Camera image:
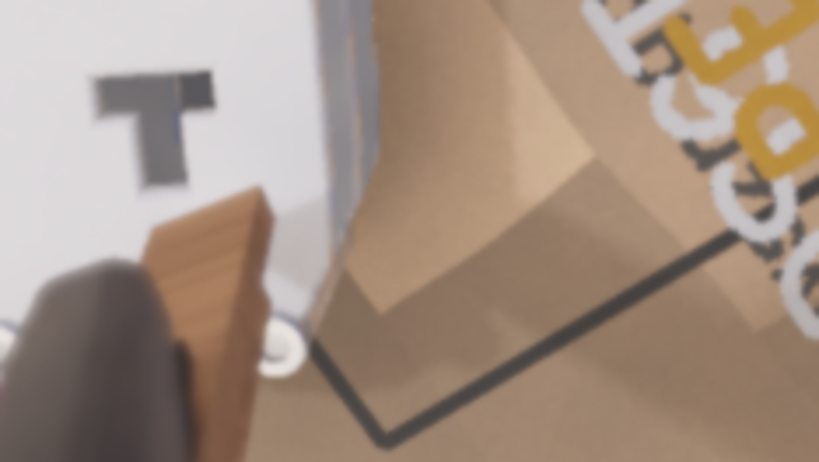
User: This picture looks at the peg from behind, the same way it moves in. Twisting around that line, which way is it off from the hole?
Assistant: Counterclockwise.

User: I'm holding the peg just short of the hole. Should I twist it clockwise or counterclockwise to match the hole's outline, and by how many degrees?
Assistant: Clockwise, 17.8 degrees.

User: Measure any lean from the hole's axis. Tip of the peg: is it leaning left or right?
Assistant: Left.

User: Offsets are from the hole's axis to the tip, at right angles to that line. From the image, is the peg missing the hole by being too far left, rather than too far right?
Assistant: No

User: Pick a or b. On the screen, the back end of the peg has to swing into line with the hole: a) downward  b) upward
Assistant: a

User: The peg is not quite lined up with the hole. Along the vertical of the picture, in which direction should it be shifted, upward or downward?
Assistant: Upward
